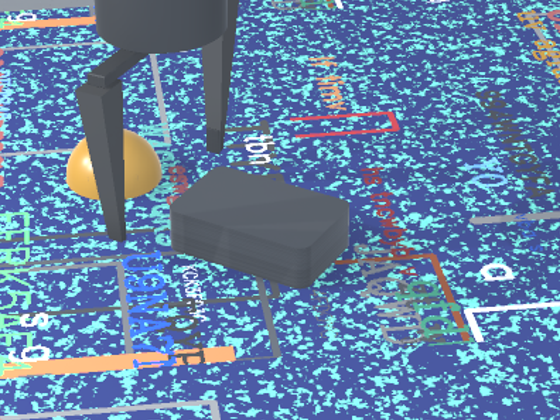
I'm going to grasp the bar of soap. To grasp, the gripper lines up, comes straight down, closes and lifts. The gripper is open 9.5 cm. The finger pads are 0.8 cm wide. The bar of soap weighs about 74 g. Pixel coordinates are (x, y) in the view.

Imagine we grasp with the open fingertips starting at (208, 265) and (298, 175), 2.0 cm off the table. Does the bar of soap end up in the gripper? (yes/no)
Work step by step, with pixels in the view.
Way in: clear.
The fingers overlap it by 0.4 cm from their tips.
Width at the pads: 5.0 cm
Once gripped, the pads press on it head-on.
Weight: about 74 g
Center of mass: (259, 225), 0.1 cm horizontally from the middle of where it's gripped
The pads can hold that.
Answer: yes
